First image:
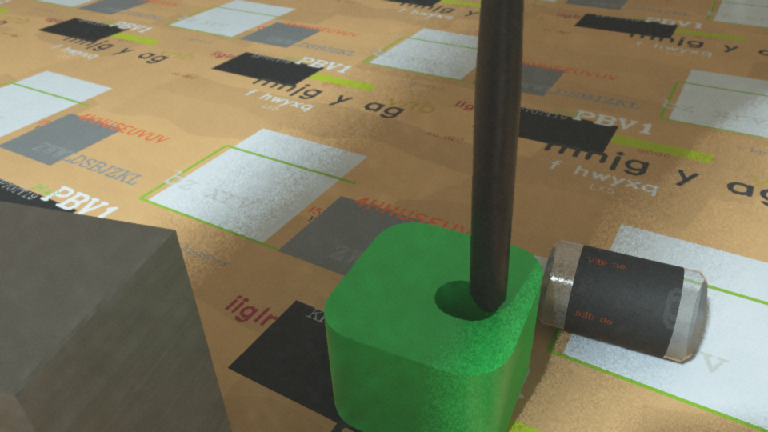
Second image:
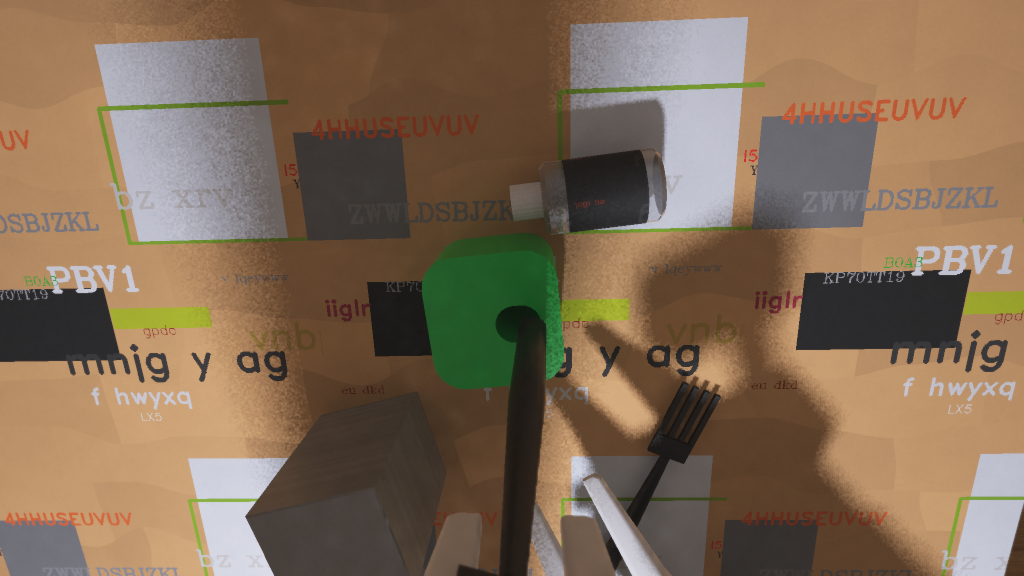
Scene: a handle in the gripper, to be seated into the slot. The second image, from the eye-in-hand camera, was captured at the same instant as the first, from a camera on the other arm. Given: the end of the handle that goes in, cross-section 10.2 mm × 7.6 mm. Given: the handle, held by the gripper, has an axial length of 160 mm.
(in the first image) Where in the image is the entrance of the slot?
[466, 299]

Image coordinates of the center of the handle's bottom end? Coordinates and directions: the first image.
[487, 304]

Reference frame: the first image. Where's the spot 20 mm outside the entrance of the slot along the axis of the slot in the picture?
[470, 240]

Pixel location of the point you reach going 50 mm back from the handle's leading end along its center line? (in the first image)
[495, 134]

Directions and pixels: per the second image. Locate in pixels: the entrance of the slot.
[518, 324]

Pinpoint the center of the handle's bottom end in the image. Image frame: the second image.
[533, 322]

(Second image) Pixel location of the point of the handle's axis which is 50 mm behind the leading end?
[528, 382]

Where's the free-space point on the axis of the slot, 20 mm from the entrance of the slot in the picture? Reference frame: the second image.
[516, 344]

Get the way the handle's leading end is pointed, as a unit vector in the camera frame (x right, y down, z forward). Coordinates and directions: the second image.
[0.06, -0.29, 0.96]

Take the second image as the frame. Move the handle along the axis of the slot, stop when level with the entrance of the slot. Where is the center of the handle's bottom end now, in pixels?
[533, 322]

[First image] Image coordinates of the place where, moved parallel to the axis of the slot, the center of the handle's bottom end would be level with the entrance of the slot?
[487, 305]

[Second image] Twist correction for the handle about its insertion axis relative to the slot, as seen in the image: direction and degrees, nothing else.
counterclockwise 22°

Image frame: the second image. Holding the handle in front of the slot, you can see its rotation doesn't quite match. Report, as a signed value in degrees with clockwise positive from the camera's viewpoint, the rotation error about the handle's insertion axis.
+22 degrees

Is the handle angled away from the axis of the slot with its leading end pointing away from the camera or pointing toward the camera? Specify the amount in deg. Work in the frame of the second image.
toward, 1°

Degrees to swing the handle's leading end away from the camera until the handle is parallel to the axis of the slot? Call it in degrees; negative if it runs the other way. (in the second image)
1

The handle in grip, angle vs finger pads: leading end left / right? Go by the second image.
right

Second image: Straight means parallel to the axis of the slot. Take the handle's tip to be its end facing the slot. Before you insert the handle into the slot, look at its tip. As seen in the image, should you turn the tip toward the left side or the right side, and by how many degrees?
The left side, 2 degrees

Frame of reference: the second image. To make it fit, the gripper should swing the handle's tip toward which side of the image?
Left

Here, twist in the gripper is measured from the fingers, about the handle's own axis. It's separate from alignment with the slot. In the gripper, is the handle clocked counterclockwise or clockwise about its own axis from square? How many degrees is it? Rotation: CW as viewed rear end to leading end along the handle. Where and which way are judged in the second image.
clockwise, 15°

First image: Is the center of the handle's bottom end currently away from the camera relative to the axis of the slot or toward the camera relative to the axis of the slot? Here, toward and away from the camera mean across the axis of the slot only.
toward

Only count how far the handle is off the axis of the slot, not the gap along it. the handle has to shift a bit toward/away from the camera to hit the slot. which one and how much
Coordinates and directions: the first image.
away, 1.4 mm
